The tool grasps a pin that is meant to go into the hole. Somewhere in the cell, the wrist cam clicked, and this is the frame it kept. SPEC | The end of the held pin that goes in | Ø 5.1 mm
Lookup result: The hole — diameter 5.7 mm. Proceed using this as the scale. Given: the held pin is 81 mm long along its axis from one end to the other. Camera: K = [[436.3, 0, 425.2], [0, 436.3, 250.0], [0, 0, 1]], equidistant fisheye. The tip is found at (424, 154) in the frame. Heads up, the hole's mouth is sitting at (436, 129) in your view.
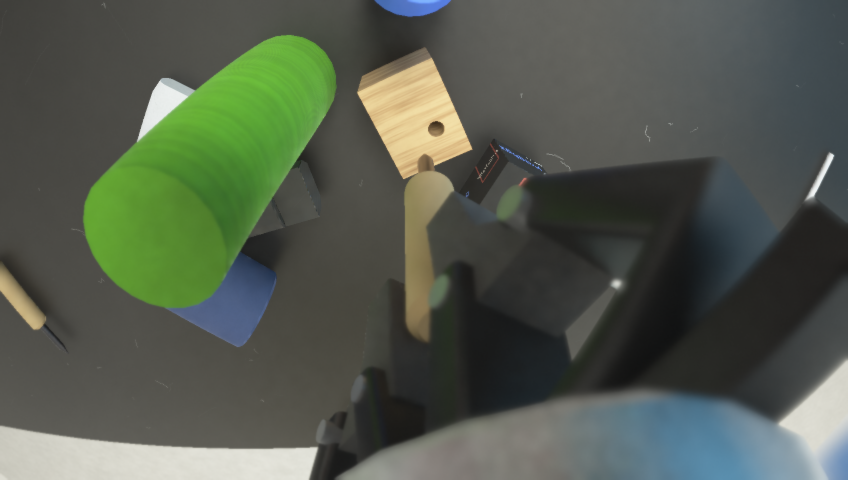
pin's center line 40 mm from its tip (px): (431, 211)
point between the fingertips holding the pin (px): (438, 268)
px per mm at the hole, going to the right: 3.0
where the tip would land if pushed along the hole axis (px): (422, 147)

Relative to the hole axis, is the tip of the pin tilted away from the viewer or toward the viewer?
away

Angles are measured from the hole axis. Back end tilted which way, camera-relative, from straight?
Toward the camera.

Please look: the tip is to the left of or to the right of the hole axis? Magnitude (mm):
left, 5.9 mm

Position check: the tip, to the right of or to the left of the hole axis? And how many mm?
left, 5.9 mm

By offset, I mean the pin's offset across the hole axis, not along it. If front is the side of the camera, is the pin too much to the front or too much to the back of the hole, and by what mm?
Too much to the back, 5.2 mm.

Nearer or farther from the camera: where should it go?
nearer
